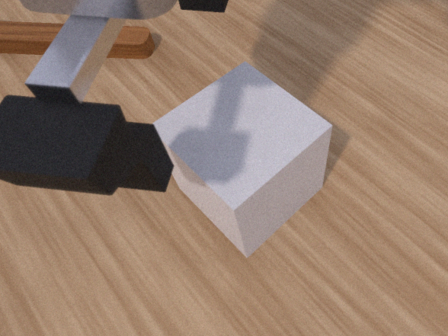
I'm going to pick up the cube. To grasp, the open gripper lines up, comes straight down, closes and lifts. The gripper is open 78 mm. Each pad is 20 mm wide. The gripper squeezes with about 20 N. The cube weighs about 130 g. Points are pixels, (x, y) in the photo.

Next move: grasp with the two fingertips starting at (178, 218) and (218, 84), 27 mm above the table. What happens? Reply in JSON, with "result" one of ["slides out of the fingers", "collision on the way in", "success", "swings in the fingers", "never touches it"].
{"result": "slides out of the fingers"}
